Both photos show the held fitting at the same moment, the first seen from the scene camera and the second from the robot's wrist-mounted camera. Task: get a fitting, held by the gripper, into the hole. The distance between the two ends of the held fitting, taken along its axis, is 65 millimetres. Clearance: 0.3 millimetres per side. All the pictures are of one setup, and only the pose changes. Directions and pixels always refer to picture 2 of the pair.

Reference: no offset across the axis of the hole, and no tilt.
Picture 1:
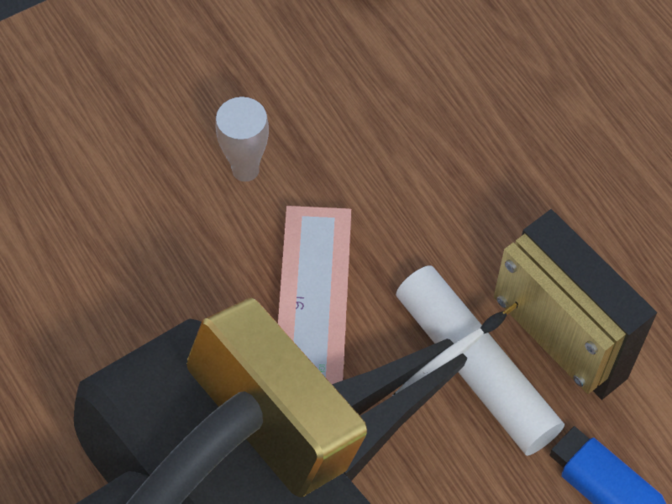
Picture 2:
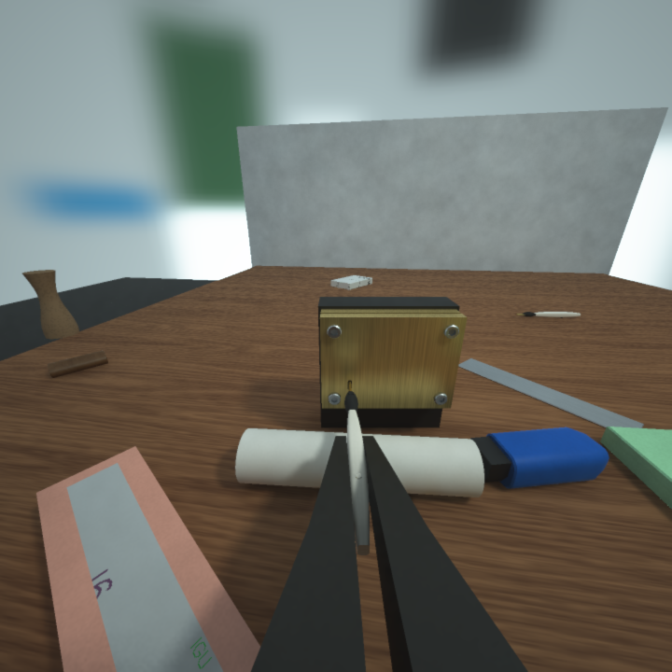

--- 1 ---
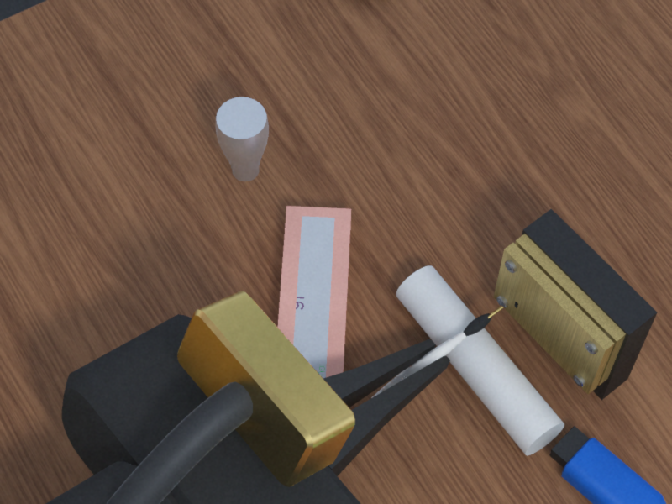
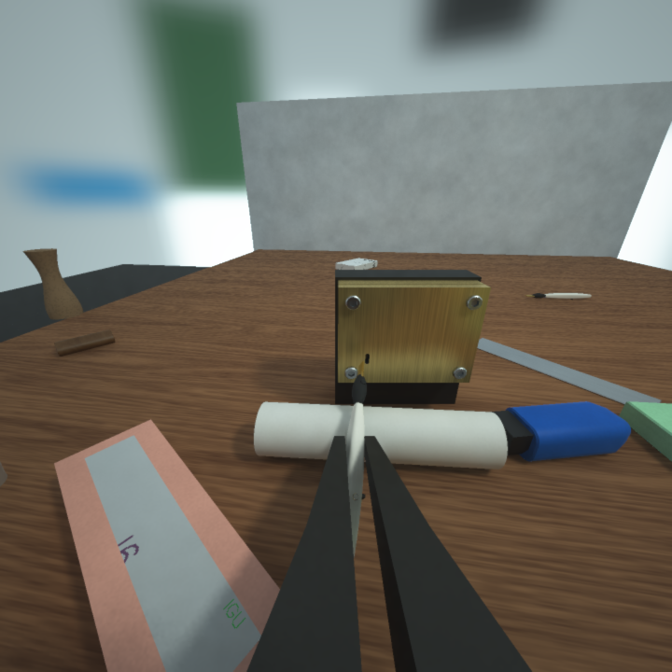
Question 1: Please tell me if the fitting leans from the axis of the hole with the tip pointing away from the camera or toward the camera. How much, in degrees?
18 degrees toward
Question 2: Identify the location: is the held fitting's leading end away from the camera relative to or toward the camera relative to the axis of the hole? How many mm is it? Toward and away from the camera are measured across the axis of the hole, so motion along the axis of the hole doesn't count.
0.9 mm toward
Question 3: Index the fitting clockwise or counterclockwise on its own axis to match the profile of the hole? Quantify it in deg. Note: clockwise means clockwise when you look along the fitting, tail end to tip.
24 degrees counterclockwise
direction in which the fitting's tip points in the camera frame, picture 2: [0.13, -0.69, 0.71]
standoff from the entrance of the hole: 4.9 mm

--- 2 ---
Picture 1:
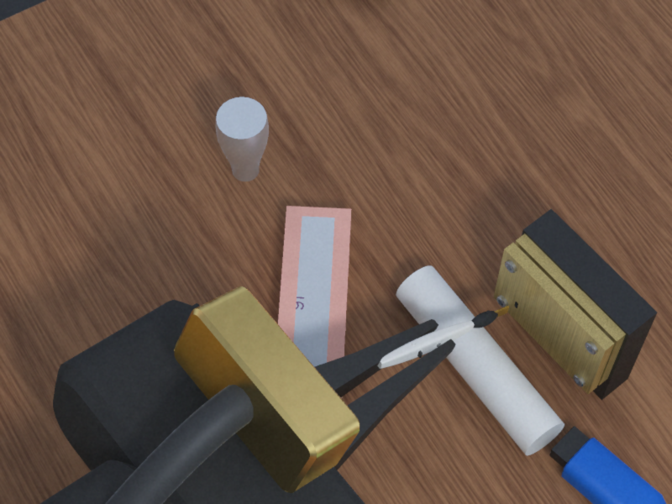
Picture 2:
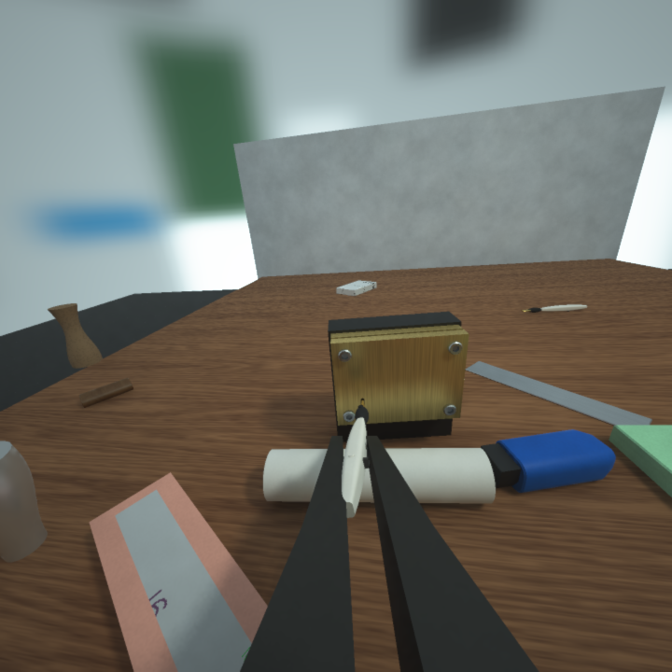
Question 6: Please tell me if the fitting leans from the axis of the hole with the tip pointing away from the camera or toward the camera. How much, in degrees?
18 degrees away
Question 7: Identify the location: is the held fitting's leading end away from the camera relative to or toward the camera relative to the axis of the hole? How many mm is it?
2.6 mm toward
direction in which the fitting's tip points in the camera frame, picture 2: [0.15, -0.10, 0.98]
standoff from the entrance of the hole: 5.3 mm

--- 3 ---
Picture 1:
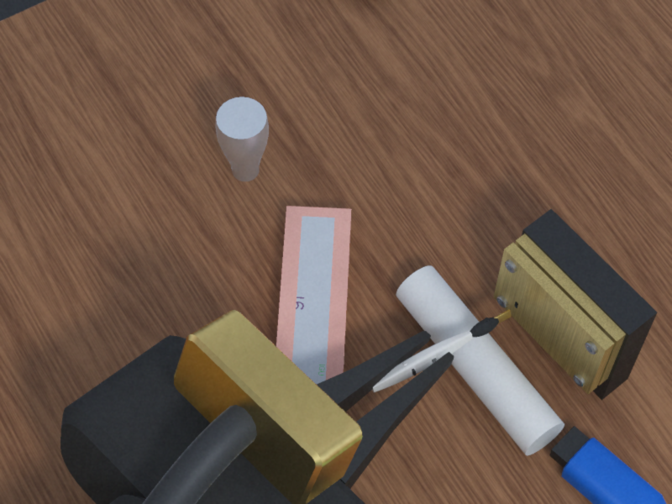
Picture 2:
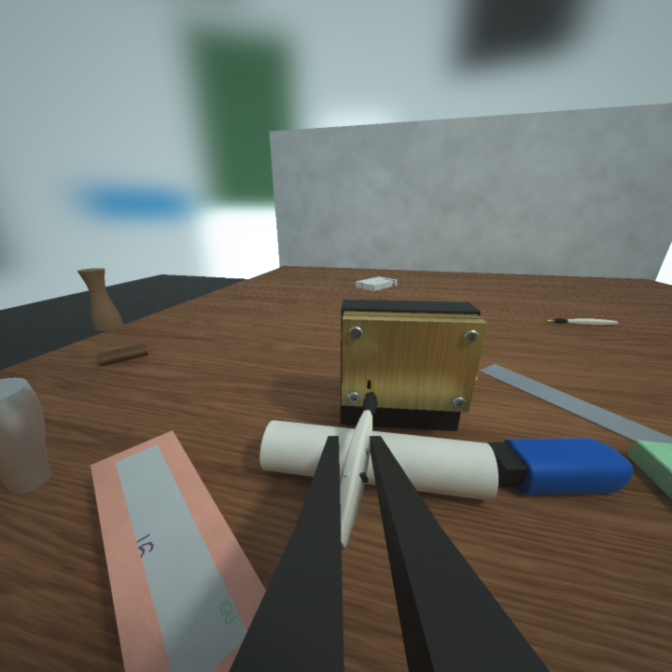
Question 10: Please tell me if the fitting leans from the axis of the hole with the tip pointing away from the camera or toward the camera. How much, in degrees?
1 degree away
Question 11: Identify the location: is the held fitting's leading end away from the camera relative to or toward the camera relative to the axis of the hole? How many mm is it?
2.4 mm toward
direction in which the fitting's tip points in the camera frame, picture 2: [0.24, -0.36, 0.90]
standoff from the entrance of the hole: 5.5 mm

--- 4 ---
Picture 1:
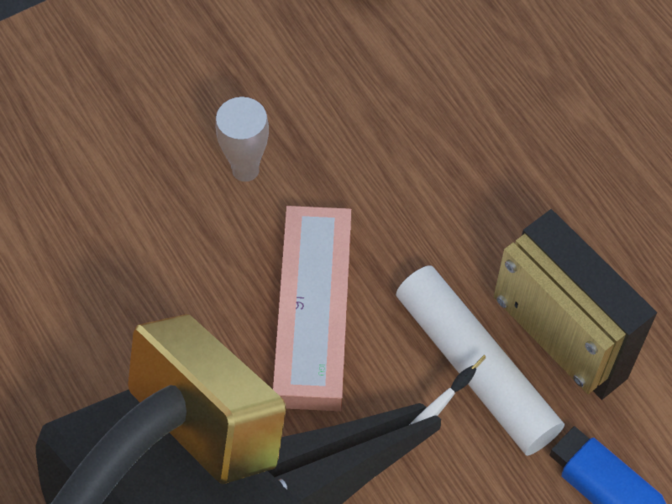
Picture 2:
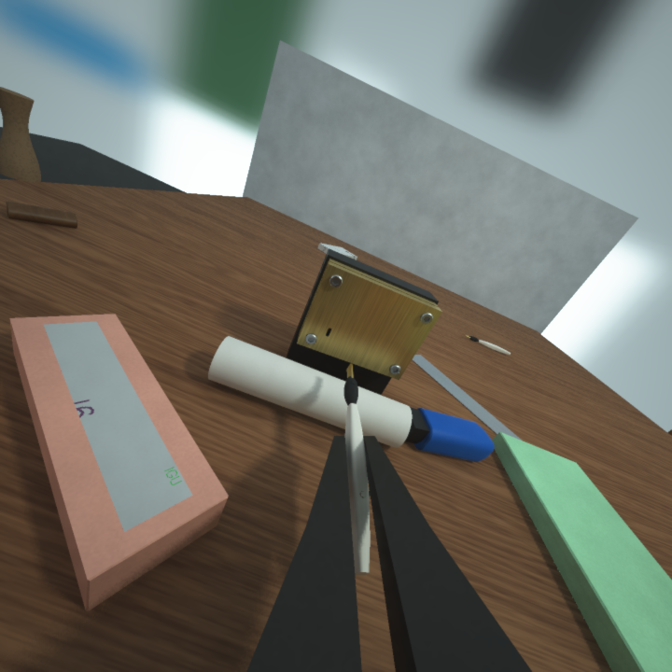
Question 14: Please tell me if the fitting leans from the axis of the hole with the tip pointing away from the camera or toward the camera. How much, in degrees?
13 degrees toward
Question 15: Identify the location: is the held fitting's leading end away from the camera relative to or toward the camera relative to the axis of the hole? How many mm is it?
2.9 mm away
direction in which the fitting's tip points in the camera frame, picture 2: [-0.01, -0.65, 0.76]
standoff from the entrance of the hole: 25.6 mm
